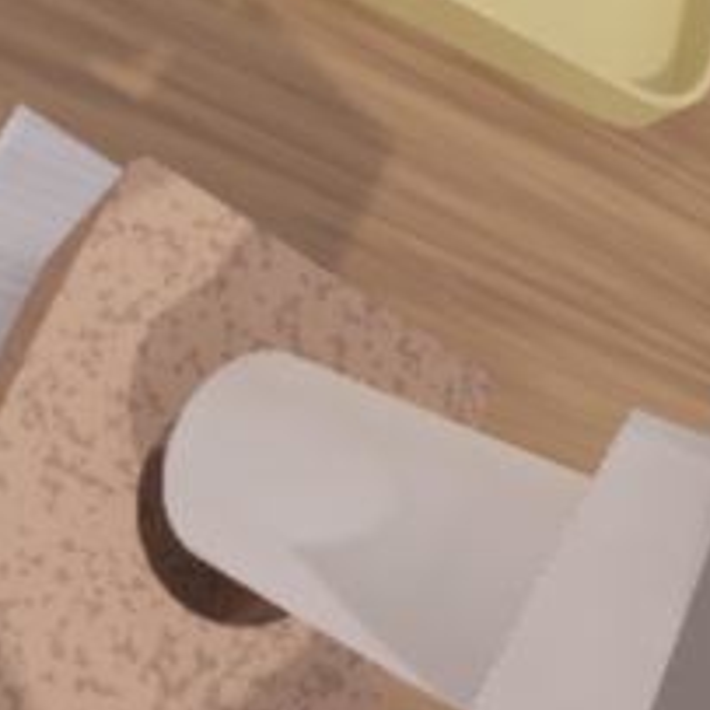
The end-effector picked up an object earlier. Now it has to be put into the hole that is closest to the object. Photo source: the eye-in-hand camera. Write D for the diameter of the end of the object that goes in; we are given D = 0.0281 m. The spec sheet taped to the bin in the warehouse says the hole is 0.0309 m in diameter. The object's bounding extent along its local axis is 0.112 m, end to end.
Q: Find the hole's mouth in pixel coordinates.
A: (242,512)
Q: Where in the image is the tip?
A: (244,454)
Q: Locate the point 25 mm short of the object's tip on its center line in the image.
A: (371,519)
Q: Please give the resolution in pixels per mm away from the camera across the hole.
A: 6.7
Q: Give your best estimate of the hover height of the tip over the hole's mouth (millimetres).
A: 9
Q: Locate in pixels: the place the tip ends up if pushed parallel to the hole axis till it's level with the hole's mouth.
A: (220,463)
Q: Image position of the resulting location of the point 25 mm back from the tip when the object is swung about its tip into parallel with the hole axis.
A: (324,424)
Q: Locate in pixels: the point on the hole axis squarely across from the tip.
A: (267,505)
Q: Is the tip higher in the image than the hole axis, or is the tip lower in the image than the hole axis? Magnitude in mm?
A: 7 mm higher
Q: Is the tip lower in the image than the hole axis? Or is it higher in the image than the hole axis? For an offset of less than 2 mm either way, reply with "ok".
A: higher
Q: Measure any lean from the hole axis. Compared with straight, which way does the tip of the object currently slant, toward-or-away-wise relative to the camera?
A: Toward the camera
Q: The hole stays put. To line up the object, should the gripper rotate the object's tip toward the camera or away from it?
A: Rotate the tip 11° away from the camera.
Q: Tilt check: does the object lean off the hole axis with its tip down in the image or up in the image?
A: up
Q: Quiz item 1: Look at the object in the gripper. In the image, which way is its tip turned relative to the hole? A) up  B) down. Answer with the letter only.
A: A
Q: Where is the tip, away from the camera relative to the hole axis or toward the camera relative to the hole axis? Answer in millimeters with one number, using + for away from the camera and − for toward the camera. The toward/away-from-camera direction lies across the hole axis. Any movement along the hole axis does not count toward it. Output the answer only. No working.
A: -1
